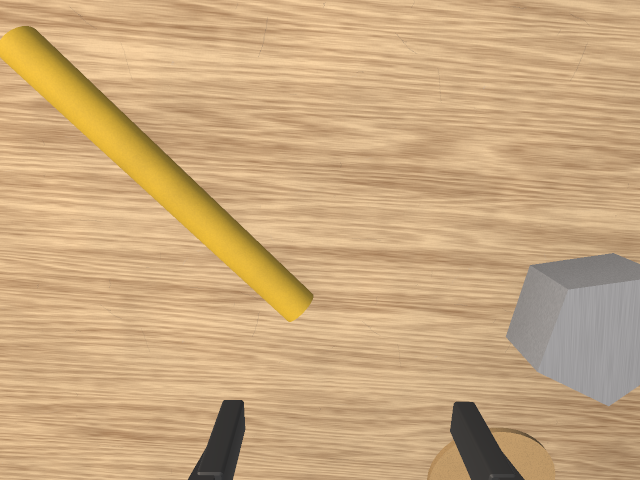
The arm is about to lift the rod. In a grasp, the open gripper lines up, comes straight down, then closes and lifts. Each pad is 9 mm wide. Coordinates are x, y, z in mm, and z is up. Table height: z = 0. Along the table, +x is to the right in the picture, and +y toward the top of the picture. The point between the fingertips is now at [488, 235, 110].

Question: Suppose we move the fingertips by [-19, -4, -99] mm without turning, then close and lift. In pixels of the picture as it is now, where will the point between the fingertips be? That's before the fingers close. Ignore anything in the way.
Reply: [302, 295]

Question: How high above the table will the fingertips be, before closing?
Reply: 11 mm

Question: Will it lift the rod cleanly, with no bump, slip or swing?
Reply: No.

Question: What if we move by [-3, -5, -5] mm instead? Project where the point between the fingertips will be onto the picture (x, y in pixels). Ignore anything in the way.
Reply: [337, 415]

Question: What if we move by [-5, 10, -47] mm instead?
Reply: [328, 316]

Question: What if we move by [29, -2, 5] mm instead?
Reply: [443, 432]

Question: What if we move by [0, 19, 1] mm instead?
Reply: [349, 364]

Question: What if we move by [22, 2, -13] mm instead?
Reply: [407, 384]

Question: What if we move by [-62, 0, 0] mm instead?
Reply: [154, 415]

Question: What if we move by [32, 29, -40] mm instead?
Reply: [421, 284]
